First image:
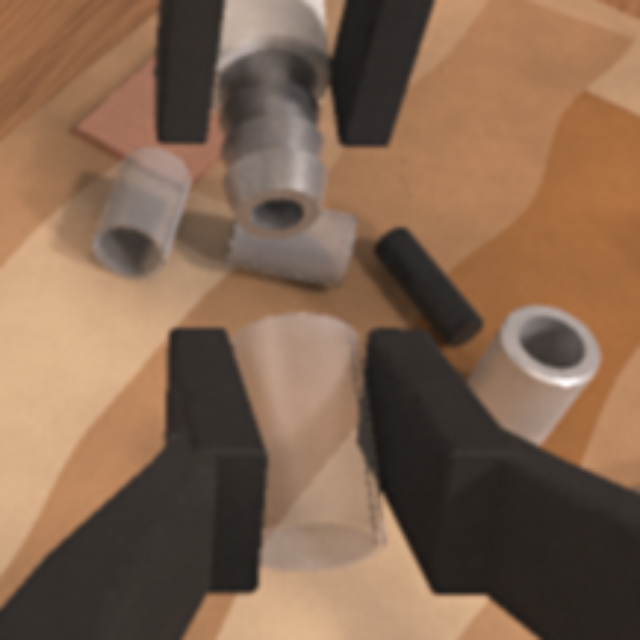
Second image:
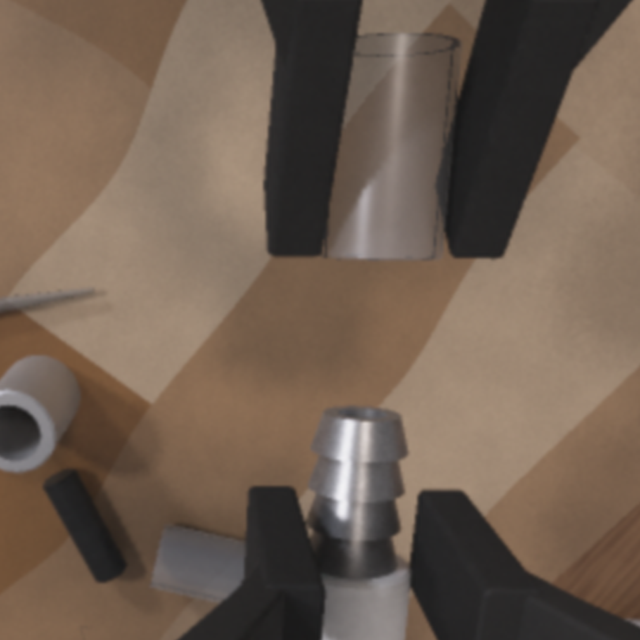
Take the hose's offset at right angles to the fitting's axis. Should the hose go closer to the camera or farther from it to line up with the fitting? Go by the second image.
Farther

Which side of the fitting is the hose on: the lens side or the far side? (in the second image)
the lens side
